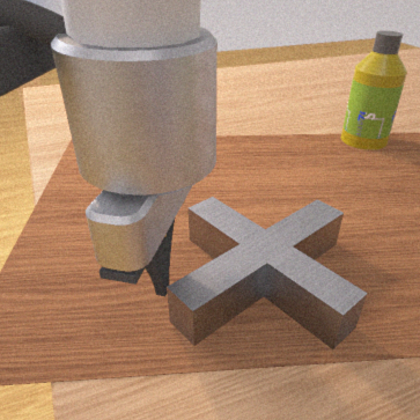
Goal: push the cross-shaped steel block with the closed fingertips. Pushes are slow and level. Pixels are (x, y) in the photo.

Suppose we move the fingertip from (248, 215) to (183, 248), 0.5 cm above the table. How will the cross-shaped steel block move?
It slides, and turns counterclockwise by about 30° (seen from above).
